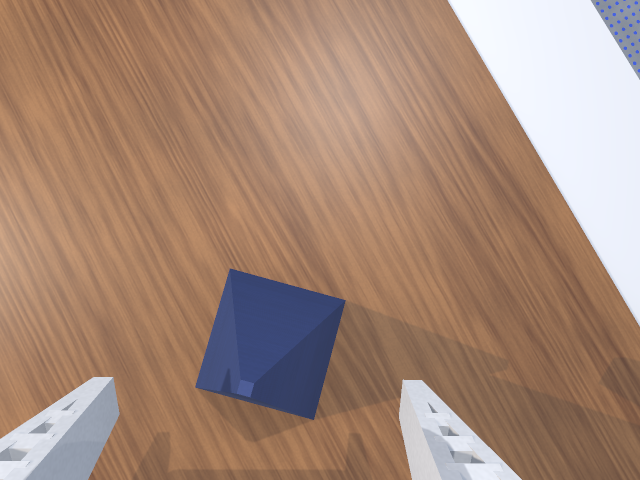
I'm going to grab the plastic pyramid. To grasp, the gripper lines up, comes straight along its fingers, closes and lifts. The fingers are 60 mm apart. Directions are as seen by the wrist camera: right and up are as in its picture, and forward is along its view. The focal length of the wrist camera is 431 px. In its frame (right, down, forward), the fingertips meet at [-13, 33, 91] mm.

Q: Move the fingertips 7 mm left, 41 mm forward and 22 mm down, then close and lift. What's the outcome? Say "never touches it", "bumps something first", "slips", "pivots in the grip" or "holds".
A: slips
